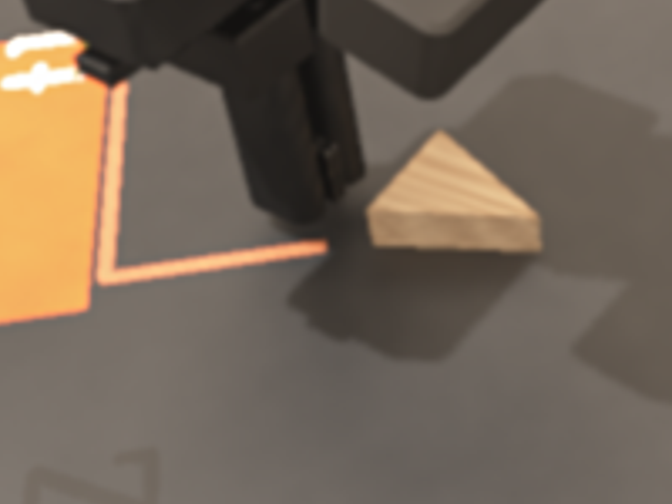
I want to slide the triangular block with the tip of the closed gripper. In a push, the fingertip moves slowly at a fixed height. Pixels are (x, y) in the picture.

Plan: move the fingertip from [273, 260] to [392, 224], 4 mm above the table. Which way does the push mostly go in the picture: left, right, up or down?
right

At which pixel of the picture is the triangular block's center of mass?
[450, 201]

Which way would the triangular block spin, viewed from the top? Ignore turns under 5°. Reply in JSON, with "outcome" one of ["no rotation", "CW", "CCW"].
{"outcome": "no rotation"}
